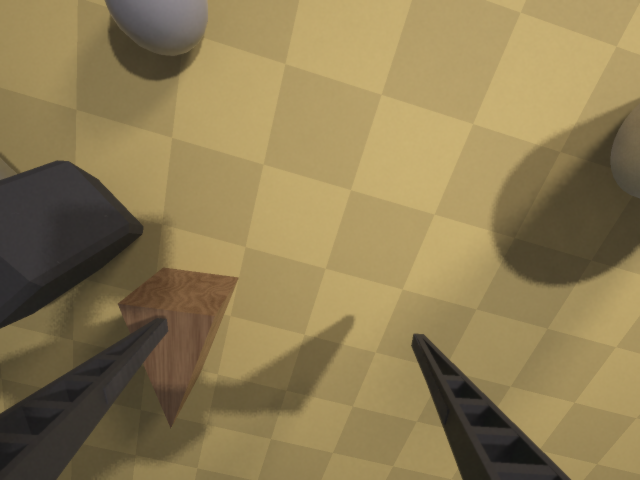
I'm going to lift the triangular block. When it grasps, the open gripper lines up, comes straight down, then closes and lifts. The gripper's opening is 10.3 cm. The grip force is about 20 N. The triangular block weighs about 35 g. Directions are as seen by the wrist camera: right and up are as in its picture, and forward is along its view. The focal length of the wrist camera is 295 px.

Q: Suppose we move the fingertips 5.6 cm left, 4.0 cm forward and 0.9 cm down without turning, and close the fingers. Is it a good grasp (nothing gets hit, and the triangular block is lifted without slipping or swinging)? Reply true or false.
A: true

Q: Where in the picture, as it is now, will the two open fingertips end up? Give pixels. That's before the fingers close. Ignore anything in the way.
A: (103, 320) and (288, 332)

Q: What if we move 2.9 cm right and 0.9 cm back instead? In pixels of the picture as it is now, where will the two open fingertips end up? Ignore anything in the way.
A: (229, 331) and (493, 347)

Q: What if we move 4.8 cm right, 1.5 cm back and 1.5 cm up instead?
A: (276, 295) and (554, 312)
